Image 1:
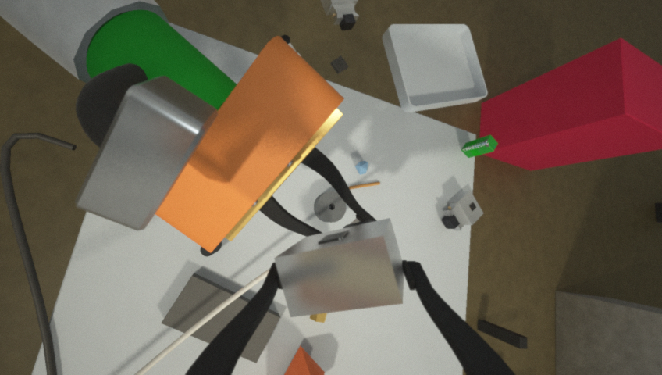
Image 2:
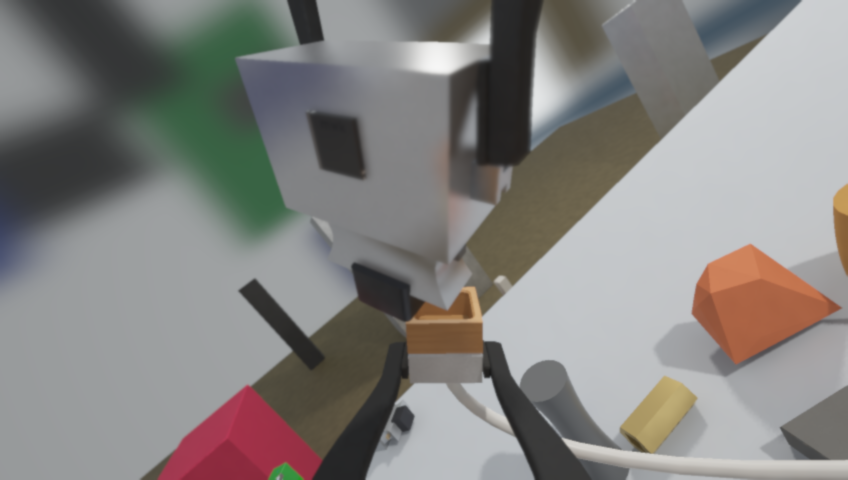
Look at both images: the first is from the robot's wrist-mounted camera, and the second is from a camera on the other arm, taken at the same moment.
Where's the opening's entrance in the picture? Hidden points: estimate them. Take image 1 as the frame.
(360, 252)
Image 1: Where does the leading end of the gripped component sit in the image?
(362, 236)
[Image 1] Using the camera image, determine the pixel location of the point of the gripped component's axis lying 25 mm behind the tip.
(354, 248)
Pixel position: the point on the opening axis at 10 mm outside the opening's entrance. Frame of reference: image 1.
(361, 260)
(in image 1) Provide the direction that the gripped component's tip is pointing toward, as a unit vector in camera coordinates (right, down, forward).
[0.30, -0.07, 0.95]
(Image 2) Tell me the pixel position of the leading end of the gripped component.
(399, 291)
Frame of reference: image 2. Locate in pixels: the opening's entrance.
(443, 303)
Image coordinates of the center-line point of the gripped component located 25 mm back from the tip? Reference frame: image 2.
(391, 223)
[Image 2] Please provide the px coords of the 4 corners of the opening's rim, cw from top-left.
(417, 291), (468, 290), (473, 317), (414, 318)
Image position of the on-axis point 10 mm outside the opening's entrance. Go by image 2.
(442, 277)
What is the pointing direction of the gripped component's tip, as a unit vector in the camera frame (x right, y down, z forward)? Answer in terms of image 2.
[0.05, 0.80, 0.60]
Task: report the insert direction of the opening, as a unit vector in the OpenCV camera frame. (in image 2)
[0.05, 0.95, 0.31]
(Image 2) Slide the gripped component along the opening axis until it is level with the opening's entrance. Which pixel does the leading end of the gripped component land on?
(402, 323)
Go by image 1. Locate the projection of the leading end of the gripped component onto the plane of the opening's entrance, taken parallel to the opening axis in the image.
(361, 228)
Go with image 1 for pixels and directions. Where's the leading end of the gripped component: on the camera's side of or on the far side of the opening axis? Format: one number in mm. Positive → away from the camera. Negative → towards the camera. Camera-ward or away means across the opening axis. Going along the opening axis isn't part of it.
-18
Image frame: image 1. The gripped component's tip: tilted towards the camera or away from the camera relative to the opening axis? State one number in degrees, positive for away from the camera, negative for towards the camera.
+14
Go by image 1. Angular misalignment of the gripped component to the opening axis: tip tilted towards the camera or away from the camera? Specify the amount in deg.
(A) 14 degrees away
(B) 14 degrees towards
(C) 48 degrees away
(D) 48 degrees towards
A
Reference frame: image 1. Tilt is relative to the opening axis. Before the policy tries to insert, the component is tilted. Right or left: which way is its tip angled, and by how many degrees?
Right, 12 degrees
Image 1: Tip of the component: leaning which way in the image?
Right
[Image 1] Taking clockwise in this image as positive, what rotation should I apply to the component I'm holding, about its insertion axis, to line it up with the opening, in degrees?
-29°
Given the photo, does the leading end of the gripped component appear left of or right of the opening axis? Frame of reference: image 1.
right
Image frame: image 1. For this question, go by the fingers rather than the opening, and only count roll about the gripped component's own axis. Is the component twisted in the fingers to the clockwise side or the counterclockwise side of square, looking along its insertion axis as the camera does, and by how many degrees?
the counterclockwise side, 15 degrees
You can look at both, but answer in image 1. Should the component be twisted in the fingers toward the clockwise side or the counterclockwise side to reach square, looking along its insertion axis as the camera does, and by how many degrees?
the clockwise side, 15 degrees
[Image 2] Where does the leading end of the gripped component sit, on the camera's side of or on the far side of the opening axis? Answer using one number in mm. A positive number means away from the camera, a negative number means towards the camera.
-11
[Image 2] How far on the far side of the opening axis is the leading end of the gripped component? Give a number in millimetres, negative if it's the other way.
-11
